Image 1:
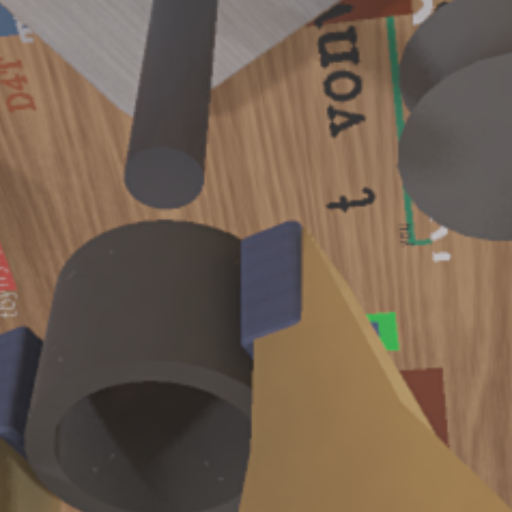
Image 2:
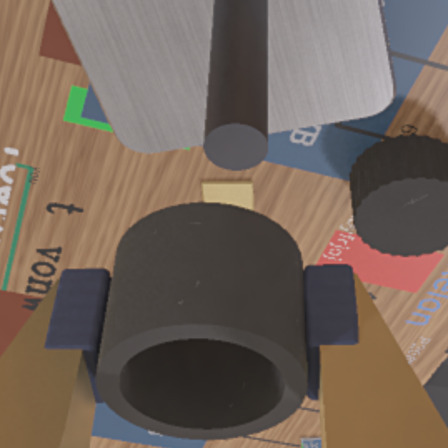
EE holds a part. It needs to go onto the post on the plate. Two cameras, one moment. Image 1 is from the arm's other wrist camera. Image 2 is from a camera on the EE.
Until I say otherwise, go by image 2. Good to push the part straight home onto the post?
Yes. It's lined up and straight, so push it straight on.
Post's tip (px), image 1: [163, 179]
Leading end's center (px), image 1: [172, 306]
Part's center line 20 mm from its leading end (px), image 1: [159, 437]
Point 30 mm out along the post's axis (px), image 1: [144, 333]
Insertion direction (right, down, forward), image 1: [0.04, -0.58, 0.81]
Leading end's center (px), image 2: [209, 264]
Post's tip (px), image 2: [235, 147]
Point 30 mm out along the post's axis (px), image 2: [231, 280]
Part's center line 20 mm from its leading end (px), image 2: [202, 374]
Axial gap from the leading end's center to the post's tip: 27 mm
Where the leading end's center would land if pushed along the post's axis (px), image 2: [215, 147]
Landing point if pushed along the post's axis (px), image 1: [185, 170]
